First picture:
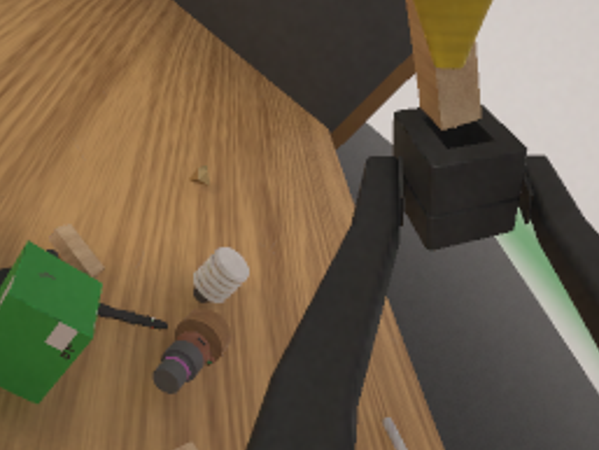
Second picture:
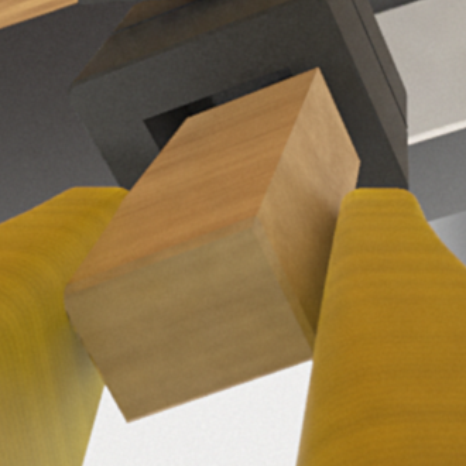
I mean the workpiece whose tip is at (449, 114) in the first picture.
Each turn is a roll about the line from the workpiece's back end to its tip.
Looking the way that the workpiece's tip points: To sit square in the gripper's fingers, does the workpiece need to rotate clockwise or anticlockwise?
clockwise
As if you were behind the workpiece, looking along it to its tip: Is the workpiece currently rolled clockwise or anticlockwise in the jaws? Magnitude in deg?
anticlockwise, 22.5°
